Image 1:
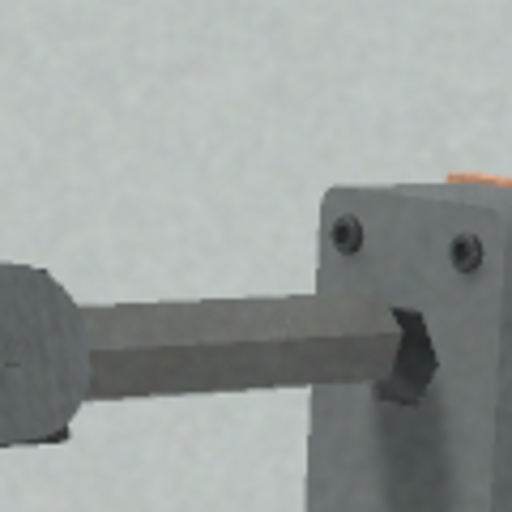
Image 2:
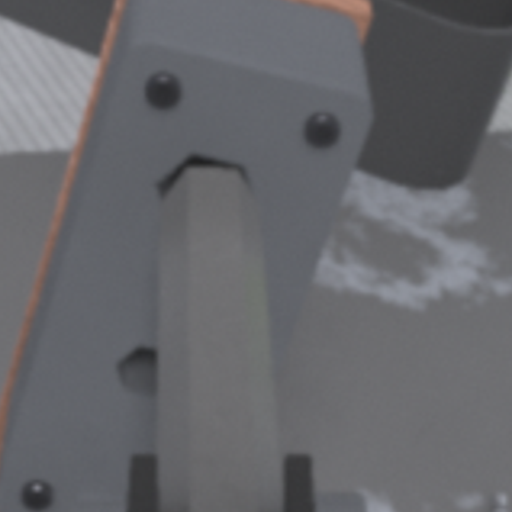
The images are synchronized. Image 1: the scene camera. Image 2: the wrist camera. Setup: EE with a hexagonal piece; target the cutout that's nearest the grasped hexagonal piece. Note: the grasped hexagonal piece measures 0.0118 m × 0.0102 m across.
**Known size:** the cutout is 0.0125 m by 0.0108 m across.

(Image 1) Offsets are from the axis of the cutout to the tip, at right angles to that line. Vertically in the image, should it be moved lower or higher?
Lower
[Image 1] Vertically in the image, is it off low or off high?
High
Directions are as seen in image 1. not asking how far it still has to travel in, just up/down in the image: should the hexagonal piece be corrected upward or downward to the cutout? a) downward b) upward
a
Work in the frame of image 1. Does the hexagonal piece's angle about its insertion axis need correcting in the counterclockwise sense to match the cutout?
No.
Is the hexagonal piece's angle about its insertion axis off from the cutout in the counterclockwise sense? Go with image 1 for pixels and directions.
Yes.
